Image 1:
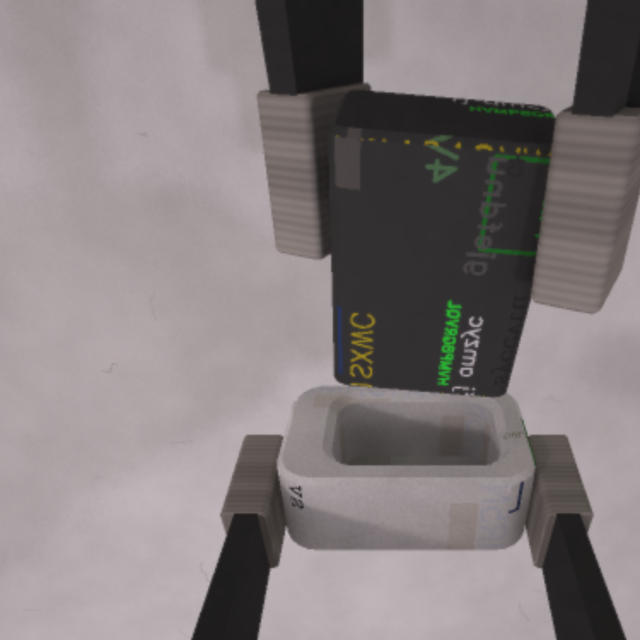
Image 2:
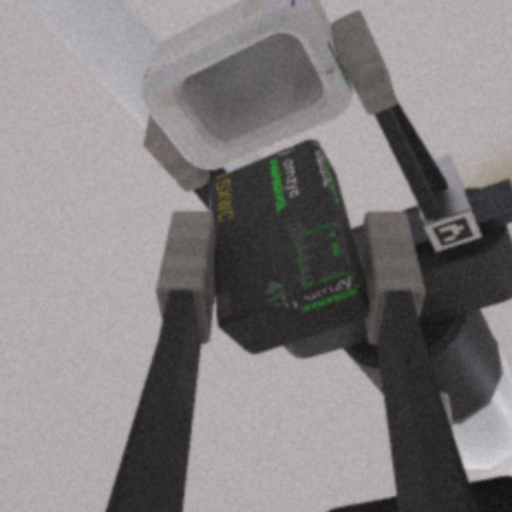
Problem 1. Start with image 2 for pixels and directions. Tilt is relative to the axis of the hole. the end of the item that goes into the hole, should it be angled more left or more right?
right
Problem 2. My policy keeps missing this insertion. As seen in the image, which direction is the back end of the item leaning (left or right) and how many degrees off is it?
Right, 7.8 degrees
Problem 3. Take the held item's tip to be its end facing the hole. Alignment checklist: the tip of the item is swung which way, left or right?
left
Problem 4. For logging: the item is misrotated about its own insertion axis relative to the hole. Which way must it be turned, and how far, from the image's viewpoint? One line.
counterclockwise 2.9 degrees
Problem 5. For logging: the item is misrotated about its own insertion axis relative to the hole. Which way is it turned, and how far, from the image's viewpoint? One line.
clockwise 2.9 degrees
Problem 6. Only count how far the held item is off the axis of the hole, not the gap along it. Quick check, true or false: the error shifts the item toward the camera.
False
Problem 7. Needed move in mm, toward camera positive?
11.1 mm
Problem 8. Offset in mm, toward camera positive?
-11.1 mm
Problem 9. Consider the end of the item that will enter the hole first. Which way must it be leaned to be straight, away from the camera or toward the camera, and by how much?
Away from the camera, 6.1°
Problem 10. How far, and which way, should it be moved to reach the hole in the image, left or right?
7.0 mm left
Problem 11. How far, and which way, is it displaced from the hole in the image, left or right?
7.0 mm right
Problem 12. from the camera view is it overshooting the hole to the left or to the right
to the right
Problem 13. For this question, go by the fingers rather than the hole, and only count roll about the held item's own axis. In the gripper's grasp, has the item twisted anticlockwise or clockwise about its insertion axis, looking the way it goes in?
Anticlockwise
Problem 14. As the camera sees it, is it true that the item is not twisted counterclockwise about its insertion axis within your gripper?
No
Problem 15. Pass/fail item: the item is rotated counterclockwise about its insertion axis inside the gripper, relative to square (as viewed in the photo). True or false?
True
